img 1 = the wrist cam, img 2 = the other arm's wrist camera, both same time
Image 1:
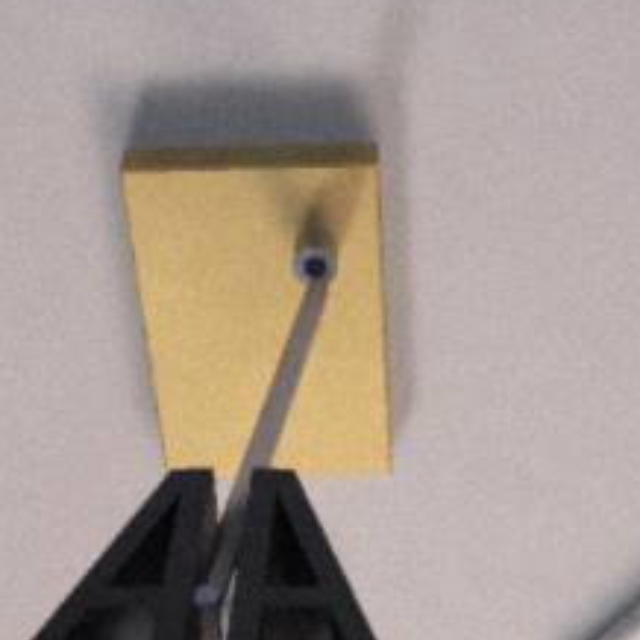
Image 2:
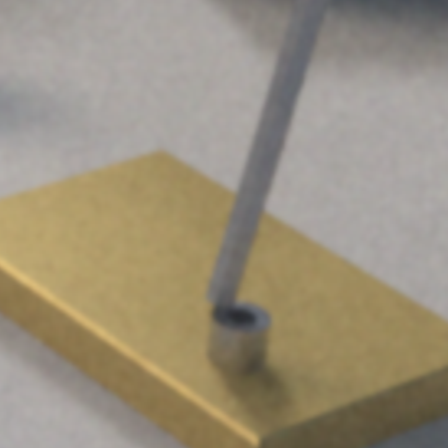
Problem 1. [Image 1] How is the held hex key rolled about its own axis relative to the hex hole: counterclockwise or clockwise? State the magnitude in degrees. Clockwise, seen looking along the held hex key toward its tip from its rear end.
Unclear from this view: probably between 16.0° clockwise and 16.0° counterclockwise. A closer look or another angle would help.
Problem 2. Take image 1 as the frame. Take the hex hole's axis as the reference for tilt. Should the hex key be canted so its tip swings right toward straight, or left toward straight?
Left
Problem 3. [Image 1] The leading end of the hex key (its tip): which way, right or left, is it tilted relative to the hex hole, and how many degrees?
Right, 6.5°
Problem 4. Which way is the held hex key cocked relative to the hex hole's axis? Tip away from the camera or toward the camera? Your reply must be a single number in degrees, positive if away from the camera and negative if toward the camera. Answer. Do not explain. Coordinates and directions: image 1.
5.7
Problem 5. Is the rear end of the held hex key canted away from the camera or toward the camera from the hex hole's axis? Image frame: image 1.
toward
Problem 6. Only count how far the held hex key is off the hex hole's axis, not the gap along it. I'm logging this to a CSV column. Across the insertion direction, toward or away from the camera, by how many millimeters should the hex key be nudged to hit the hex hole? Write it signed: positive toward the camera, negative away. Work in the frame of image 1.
2.6
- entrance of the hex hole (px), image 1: [315, 267]
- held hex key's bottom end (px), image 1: [319, 287]
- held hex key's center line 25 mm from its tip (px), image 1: [286, 380]
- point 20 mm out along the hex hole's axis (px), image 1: [306, 356]
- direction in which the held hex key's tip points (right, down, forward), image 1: [0.10, -0.54, 0.84]
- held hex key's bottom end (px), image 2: [219, 301]
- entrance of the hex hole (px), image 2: [241, 316]
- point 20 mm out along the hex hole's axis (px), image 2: [264, 129]
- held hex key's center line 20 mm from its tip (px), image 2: [274, 122]
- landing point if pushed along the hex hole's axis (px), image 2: [219, 304]
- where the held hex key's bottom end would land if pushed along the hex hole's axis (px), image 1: [319, 285]
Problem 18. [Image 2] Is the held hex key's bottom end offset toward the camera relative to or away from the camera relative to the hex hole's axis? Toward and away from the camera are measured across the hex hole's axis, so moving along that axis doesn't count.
away
